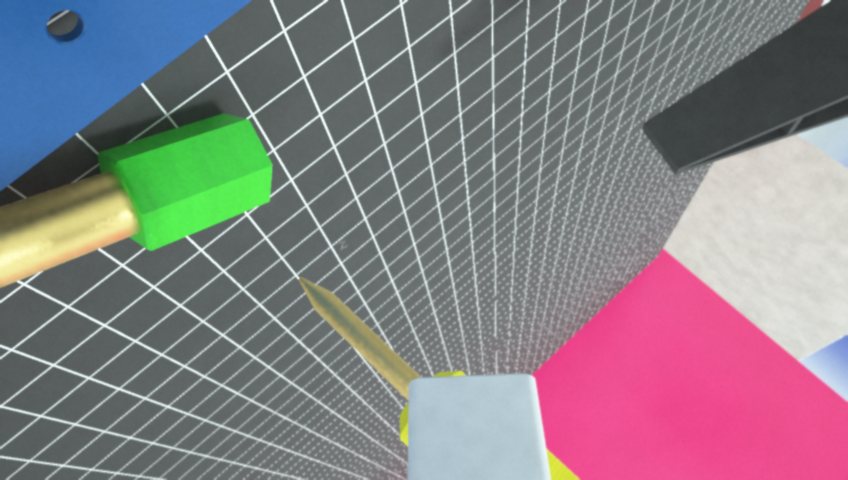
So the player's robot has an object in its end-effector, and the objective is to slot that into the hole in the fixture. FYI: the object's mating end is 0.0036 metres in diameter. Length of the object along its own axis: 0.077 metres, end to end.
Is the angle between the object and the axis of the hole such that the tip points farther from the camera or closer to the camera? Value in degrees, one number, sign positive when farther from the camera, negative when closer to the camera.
-1
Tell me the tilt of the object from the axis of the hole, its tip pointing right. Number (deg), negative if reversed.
-5
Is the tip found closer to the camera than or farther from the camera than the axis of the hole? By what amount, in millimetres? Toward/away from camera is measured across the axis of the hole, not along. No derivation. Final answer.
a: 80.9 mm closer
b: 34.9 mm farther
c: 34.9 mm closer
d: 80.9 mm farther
b
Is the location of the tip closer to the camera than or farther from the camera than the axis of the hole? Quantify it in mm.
Farther, 34.9 mm
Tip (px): (300, 278)
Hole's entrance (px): (66, 27)
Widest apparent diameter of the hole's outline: 37 px
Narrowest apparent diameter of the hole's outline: 31 px
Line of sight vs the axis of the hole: 36 degrees
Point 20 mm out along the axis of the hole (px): (149, 127)
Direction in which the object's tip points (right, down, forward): [-0.72, -0.61, 0.34]
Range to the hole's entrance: 9.0 cm
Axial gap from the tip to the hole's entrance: 27.5 mm
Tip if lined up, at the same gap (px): (185, 170)
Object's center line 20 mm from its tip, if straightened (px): (382, 374)
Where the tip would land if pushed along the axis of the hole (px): (205, 168)
